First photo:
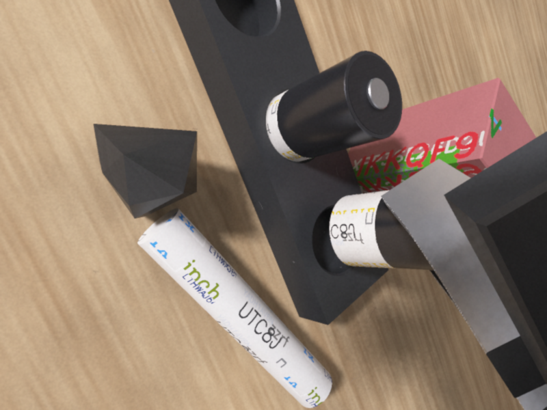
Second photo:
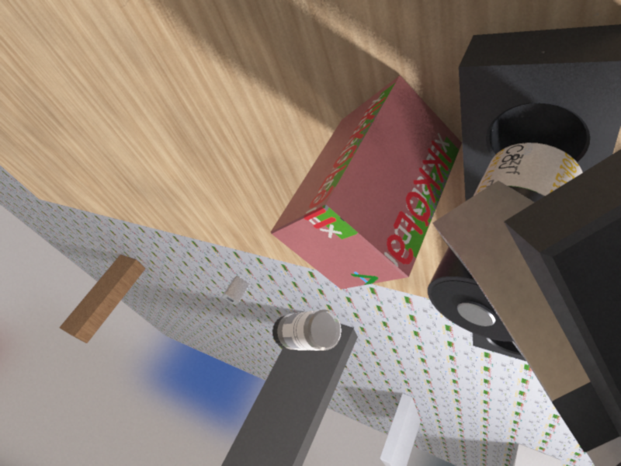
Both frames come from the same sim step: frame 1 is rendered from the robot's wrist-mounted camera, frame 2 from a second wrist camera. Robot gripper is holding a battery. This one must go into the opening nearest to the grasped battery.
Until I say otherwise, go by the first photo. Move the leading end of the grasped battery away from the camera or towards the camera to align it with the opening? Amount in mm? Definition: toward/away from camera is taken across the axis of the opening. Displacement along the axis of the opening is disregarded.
3.6 mm away
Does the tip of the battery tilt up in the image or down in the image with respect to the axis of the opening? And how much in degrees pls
0.9° down
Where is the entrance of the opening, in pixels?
(338, 239)
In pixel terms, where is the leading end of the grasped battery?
(351, 230)
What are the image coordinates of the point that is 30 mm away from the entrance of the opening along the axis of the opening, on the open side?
(404, 240)
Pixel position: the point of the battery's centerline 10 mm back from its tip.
(375, 229)
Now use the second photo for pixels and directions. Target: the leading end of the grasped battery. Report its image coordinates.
(533, 176)
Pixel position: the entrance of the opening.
(534, 141)
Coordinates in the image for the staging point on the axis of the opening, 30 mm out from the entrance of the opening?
(515, 213)
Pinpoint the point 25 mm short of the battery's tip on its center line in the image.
(508, 237)
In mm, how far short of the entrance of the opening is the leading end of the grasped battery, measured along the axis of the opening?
10.3 mm
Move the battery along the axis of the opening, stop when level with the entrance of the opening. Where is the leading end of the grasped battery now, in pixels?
(539, 154)
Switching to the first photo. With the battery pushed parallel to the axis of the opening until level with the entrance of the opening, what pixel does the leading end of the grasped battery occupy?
(332, 230)
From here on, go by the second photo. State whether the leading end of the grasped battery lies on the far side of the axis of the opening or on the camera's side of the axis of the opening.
Far side
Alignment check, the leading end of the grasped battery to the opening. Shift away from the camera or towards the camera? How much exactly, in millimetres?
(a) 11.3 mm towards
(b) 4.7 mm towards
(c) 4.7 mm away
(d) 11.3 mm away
b
